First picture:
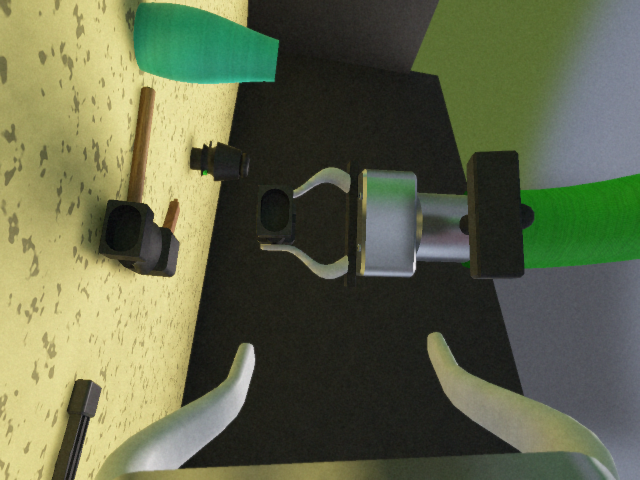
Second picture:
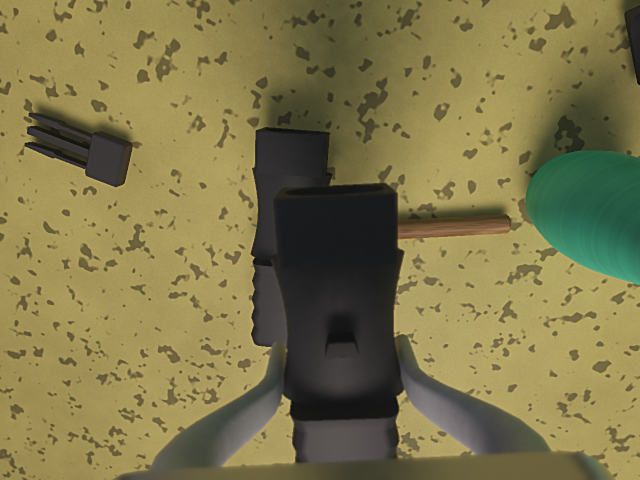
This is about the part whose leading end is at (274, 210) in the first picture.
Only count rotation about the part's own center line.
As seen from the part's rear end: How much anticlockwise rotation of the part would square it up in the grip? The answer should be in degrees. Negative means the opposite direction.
0
